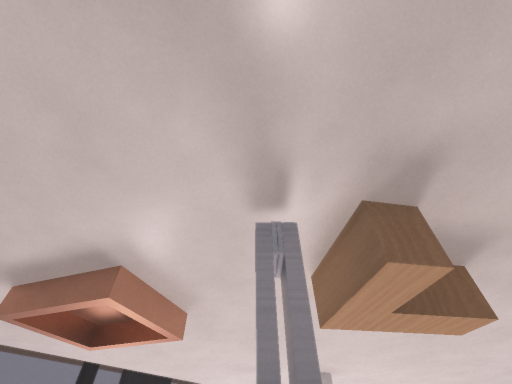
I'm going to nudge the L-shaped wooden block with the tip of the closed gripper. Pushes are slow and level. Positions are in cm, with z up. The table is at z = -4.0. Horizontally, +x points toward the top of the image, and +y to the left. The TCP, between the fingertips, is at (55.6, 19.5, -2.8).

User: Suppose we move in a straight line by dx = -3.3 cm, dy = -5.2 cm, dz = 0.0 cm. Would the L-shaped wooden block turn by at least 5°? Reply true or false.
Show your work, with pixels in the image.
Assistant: The push goes from (274, 234) to (365, 269).
In the image, it goes mostly right.
The center of mass is at (390, 285). Projected to the push's height, it's at (387, 277).
The push's line passes through the center of mass.
Pushing right, through the center of mass, slides it with almost no turn.
Answer: false
